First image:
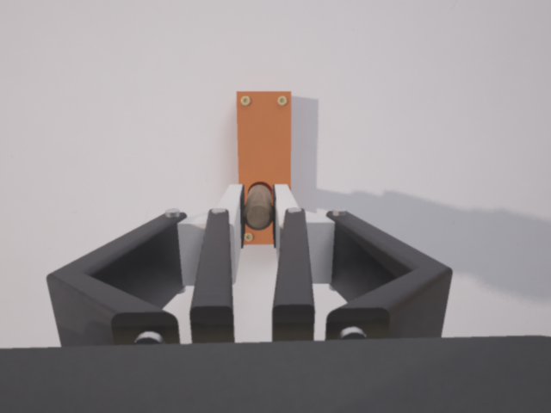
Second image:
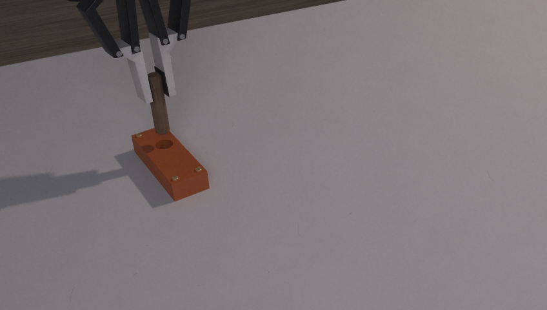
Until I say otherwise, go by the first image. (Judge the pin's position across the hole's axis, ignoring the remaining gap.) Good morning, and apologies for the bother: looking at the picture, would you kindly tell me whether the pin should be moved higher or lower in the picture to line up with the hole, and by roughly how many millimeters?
Lower, by 1 mm
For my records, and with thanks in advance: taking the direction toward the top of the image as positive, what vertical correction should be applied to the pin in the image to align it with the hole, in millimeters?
-1 mm
